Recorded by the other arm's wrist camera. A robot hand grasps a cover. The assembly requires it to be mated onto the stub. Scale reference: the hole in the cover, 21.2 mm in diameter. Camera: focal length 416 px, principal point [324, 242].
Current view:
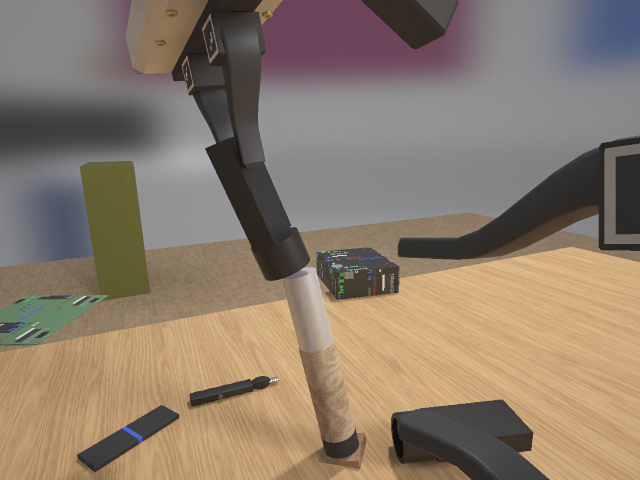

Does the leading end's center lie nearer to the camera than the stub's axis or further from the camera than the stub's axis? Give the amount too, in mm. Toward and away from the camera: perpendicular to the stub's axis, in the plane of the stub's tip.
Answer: Unclear from this view: probably between 6 mm nearer and 5 mm further. A closer look or another angle would help.

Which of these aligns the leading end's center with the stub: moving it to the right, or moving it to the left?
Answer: Right

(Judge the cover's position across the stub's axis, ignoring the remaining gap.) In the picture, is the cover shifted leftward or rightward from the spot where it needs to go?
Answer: It's shifted leftward.

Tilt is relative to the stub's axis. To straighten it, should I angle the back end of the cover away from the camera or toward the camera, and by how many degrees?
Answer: Away from the camera, 5 degrees

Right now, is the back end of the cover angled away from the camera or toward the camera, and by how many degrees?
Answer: Toward the camera, 5 degrees

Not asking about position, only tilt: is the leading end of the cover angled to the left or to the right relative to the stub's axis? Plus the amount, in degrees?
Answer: Right, 10 deg

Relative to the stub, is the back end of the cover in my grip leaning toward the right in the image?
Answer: No
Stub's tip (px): [298, 273]
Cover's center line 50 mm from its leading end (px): [249, 183]
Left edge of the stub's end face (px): [281, 277]
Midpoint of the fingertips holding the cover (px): [243, 170]
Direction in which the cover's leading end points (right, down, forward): [0.37, 0.89, 0.28]
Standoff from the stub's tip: 4 mm
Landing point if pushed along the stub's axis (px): [289, 276]
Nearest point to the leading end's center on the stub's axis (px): [296, 265]
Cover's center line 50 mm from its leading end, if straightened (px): [264, 178]
